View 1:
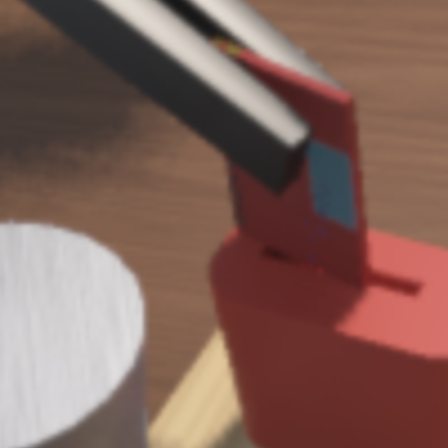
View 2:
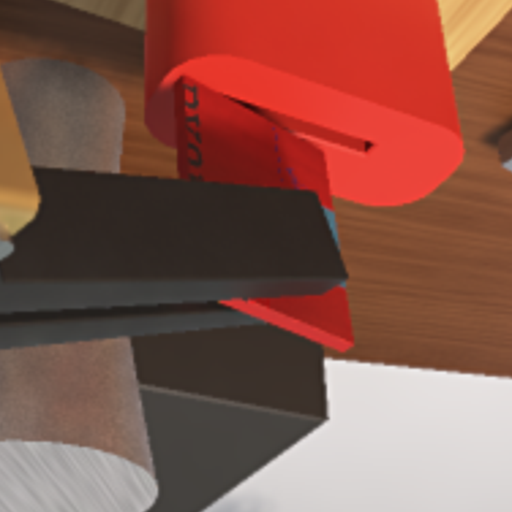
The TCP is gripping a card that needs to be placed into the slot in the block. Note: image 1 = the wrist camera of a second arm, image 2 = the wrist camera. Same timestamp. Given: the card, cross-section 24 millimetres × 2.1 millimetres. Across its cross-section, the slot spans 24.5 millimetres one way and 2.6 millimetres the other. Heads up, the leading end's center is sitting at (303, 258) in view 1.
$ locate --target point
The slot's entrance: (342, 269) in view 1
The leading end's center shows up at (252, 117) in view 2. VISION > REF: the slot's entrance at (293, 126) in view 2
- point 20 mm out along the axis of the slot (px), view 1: (324, 162)
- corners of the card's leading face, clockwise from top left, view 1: (236, 232), (245, 224), (372, 284), (363, 292)
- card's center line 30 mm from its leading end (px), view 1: (281, 81)
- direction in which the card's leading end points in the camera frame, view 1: [0.00, 0.68, 0.74]
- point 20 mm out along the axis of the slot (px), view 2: (303, 251)
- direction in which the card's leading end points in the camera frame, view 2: [-0.14, -0.79, 0.59]
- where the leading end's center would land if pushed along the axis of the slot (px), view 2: (252, 114)
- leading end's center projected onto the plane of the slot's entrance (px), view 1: (303, 260)
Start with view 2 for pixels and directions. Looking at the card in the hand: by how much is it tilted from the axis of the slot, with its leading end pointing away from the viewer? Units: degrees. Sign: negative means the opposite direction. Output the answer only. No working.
5
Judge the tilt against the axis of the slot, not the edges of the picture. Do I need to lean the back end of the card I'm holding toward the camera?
No.
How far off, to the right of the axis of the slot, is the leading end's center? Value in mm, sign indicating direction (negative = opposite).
-5.4
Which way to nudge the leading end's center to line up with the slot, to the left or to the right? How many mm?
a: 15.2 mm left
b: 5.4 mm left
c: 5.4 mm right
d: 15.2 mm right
c
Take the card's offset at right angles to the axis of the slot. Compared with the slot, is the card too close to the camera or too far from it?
Too close
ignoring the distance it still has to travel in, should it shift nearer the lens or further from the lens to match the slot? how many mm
further from the lens, 2.8 mm
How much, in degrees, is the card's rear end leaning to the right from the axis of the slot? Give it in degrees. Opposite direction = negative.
2
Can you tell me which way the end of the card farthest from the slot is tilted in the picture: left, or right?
Right
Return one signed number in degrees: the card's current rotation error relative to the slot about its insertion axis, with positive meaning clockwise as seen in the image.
13
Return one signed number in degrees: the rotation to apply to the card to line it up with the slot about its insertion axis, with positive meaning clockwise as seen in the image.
-13
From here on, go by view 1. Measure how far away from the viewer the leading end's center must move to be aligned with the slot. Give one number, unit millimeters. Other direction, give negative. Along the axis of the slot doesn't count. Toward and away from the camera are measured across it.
-3.0
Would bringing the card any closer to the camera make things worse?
No
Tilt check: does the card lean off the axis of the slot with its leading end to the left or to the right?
left
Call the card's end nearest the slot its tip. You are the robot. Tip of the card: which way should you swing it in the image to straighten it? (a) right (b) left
a
